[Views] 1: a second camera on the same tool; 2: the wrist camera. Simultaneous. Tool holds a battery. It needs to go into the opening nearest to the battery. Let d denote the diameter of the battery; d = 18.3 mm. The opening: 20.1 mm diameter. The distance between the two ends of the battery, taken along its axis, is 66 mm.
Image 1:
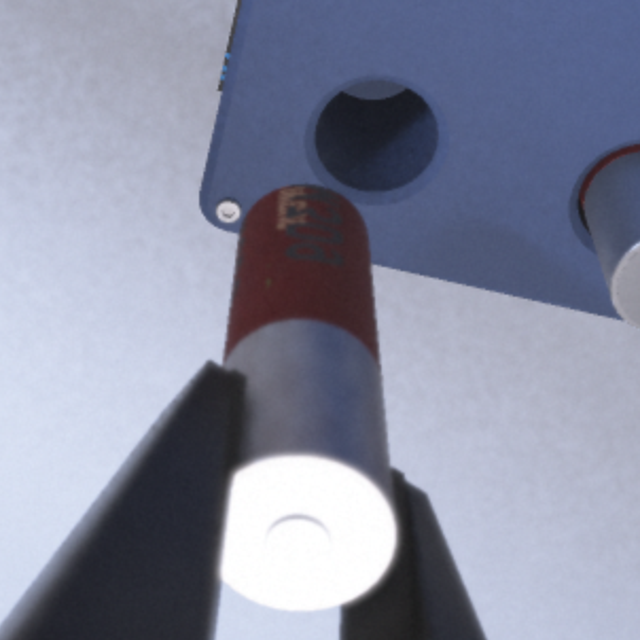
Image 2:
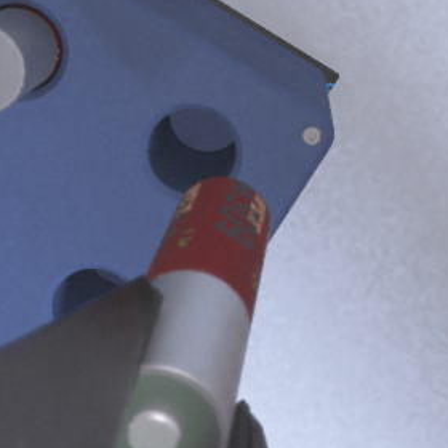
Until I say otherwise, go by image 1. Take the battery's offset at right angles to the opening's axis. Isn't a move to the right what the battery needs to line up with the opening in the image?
Yes
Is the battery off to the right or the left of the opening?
It's off to the left.
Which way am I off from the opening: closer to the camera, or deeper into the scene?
Closer to the camera.
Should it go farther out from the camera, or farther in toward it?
Farther out from the camera, 1 mm.
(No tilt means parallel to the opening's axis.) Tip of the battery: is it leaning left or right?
Left.
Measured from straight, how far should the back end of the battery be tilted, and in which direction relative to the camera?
5°, away from the camera
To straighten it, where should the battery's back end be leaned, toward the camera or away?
It should be leaned away from the camera.
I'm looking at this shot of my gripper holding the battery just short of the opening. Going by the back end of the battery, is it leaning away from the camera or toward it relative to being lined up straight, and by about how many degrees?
Toward the camera, 5°
